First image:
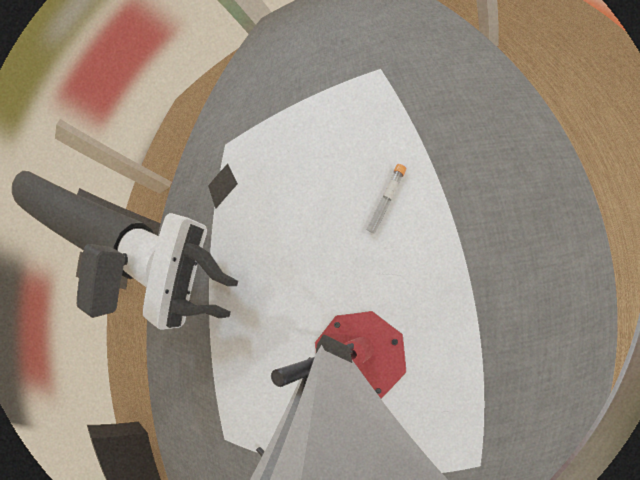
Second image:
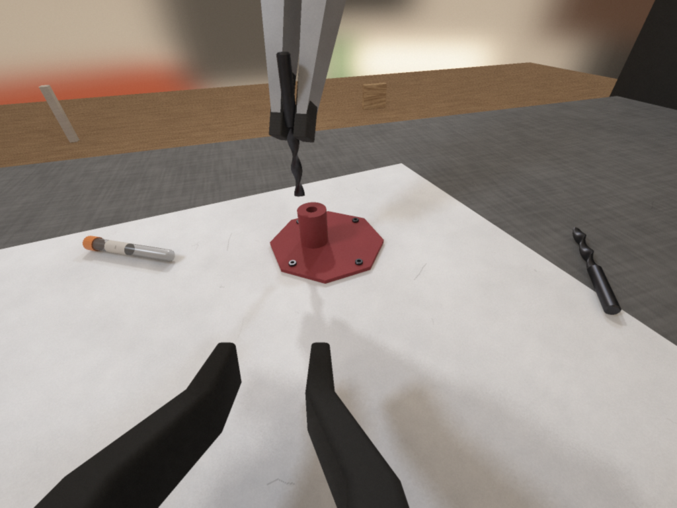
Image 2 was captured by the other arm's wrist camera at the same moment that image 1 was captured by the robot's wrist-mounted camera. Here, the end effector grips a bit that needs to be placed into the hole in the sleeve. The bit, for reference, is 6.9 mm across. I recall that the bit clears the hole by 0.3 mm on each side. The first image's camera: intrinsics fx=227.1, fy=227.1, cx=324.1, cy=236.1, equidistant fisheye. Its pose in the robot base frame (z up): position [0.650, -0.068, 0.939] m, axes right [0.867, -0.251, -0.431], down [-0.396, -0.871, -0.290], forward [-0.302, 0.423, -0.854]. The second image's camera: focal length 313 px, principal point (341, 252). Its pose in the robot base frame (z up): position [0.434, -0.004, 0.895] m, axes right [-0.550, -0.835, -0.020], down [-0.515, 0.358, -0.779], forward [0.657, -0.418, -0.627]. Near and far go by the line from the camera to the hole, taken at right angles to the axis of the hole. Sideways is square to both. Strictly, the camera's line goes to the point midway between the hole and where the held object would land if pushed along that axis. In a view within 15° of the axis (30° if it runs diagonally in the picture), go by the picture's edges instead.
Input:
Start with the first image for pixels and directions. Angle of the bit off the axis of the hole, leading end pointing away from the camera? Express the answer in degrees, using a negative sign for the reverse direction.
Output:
0
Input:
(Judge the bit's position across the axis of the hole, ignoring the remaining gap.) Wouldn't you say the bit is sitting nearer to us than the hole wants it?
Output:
Yes
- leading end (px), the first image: (351, 348)
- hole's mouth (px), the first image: (351, 354)
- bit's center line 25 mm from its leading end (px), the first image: (336, 355)
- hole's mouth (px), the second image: (311, 209)
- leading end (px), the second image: (299, 195)
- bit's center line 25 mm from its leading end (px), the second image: (295, 157)
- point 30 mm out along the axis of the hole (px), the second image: (307, 165)
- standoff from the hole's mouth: 9.7 mm
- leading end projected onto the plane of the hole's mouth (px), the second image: (301, 208)
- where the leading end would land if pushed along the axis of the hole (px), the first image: (356, 345)
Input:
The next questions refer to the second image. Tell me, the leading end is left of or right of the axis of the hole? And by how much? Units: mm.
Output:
6.8 mm left
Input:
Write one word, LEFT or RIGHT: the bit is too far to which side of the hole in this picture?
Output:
LEFT
